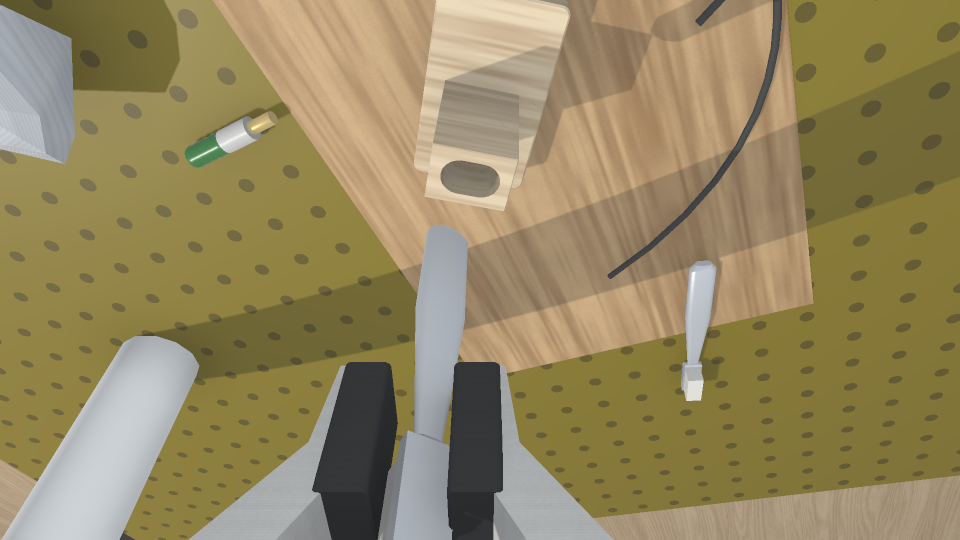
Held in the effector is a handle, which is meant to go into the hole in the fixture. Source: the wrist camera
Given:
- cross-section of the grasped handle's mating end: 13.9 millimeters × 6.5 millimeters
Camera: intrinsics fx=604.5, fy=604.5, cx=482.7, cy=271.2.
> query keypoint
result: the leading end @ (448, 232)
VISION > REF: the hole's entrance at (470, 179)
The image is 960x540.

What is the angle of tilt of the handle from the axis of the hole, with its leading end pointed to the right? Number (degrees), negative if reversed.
-1
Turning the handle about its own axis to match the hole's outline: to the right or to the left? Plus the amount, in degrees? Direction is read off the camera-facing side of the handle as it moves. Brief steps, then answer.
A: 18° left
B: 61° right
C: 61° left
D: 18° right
Across its leading end, its midline runs from (436, 227) to (459, 238)
Matched to the hole, that would run from (435, 230) to (460, 235)
So it's rolled about 18° to the right
Final answer: A
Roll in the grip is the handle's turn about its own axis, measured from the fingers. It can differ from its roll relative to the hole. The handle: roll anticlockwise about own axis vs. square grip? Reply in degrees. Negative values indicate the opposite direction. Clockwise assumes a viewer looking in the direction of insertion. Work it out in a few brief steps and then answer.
Across its leading end, its midline runs from (436, 227) to (459, 238)
Square in the fingers, that would run from (435, 232) to (460, 232)
So it's rolled about 29° clockwise
Final answer: -29
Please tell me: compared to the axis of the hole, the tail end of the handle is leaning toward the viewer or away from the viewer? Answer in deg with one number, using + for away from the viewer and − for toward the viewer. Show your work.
If it were straight, the handle would be seen about 40° from end-on
It's seen about 31° from end-on
Its tail end leans 40 - 31 = 9° toward the viewer, so its leading end points away from the viewer
Final answer: -9
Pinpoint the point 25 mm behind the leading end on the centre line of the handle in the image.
(443, 276)
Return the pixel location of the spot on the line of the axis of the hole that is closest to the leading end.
(464, 232)
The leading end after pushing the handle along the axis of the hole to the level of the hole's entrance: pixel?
(455, 179)
